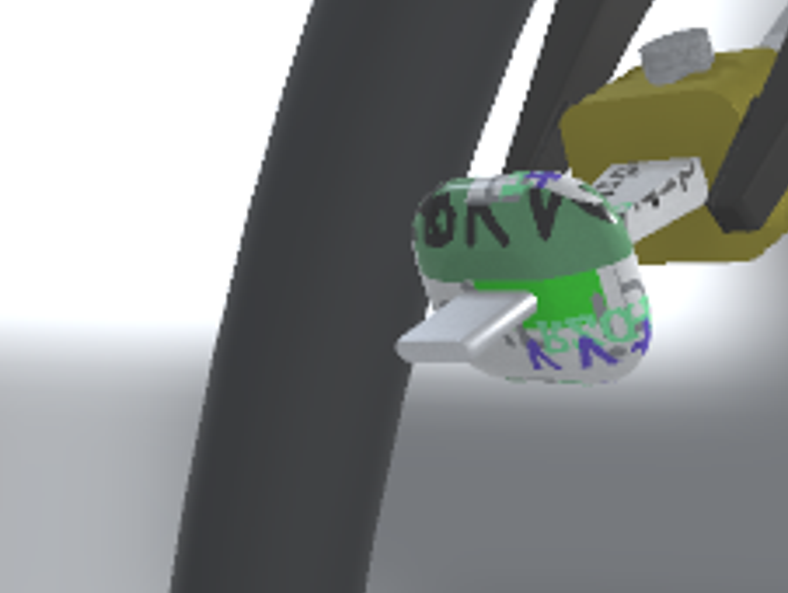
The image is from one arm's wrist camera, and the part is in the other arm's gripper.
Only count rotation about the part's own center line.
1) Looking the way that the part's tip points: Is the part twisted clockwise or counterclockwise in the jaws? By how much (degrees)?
Clockwise, 5°
